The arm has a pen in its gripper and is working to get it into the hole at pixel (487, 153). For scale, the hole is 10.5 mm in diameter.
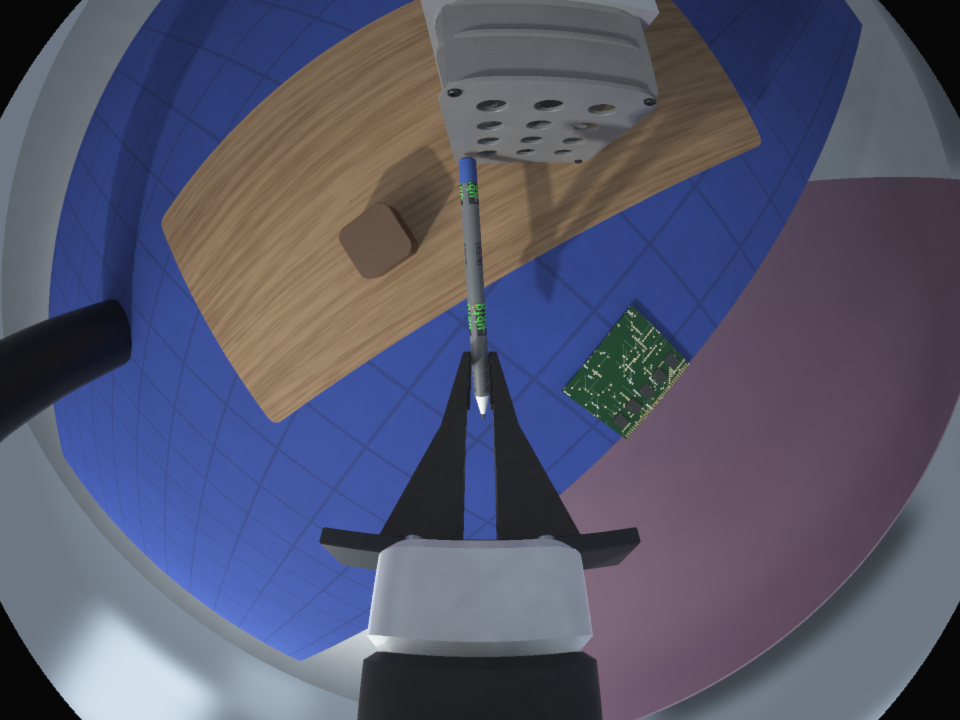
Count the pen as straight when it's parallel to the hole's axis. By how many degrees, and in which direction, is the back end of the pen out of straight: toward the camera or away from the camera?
2.1°, toward the camera
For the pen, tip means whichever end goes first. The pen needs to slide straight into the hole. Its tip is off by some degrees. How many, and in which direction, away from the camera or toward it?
2.1 degrees, away from the camera.
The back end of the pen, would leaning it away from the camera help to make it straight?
Yes
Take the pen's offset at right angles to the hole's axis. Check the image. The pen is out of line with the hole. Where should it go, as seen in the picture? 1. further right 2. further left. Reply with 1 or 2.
1
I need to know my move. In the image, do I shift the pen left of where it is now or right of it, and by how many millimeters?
Right of it, 11 mm
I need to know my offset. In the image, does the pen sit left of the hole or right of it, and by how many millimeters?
Left of it, 11 mm
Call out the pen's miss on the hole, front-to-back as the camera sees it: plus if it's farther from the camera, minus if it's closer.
-3 mm
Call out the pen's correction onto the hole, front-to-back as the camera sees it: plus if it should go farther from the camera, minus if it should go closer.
+3 mm
